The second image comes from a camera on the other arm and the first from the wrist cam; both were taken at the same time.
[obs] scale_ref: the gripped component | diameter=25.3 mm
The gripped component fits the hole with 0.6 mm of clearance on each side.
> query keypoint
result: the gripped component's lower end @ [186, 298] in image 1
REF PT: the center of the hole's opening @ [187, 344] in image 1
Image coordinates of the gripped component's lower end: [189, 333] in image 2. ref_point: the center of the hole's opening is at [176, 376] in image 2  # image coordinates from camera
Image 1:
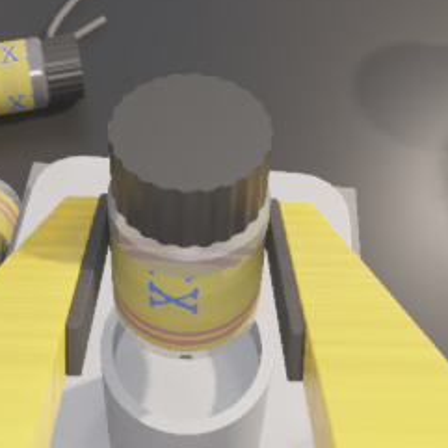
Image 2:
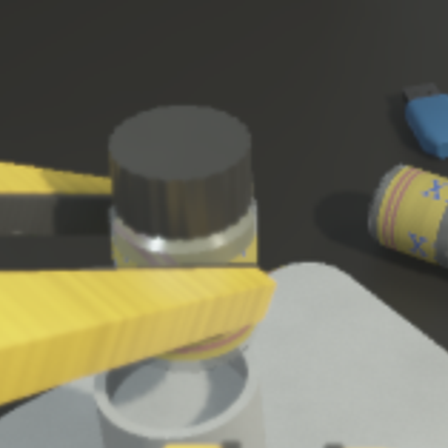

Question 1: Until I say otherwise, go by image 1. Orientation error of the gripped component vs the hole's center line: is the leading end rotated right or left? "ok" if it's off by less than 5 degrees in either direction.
ok
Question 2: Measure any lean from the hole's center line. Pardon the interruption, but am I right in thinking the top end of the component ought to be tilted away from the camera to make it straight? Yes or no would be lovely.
No
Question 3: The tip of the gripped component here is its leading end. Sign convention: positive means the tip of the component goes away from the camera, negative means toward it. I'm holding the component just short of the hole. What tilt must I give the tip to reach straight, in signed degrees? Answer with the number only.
3.8
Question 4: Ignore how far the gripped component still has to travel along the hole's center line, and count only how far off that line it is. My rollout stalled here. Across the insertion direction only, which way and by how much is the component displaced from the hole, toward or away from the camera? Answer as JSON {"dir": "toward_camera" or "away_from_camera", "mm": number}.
{"dir": "away_from_camera", "mm": 4.3}
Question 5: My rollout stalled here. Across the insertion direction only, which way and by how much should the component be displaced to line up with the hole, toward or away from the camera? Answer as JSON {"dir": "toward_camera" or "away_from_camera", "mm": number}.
{"dir": "toward_camera", "mm": 4.3}
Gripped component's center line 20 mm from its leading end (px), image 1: [188, 225]
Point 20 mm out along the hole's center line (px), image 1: [188, 282]
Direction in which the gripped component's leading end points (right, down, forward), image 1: [-0.02, 0.80, 0.60]
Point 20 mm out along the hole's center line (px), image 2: [165, 294]
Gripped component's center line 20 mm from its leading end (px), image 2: [185, 246]
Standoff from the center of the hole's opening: 7.6 mm
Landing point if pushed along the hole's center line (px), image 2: [193, 364]
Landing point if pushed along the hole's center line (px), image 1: [185, 321]
